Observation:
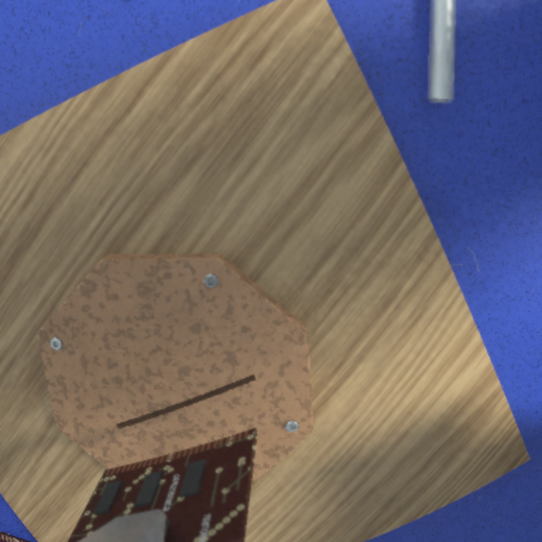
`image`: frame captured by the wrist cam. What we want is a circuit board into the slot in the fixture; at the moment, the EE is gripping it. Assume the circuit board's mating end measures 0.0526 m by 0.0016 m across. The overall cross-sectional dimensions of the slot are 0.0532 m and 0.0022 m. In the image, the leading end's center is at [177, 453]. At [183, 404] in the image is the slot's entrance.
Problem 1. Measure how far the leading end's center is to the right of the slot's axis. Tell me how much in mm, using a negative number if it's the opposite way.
2.4
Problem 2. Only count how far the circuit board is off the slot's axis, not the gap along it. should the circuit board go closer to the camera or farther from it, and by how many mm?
closer to the camera, 3.4 mm
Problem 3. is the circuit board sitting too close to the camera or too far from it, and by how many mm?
too far from the camera, 3.4 mm
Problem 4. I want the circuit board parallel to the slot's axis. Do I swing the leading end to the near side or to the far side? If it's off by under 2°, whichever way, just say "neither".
far side
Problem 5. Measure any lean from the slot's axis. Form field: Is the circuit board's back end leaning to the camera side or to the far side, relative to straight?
The back end leans 5° to the far side.
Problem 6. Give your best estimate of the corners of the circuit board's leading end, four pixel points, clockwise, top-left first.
[106, 468], [253, 428], [255, 432], [109, 472]
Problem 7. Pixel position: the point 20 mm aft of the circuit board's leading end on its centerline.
[162, 495]
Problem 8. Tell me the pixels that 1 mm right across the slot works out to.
3.0
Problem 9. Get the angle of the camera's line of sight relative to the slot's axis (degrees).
30°
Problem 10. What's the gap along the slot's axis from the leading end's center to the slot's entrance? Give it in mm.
24.9 mm
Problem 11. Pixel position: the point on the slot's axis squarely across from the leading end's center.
[171, 442]
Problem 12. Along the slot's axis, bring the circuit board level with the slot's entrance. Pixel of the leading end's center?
[188, 414]
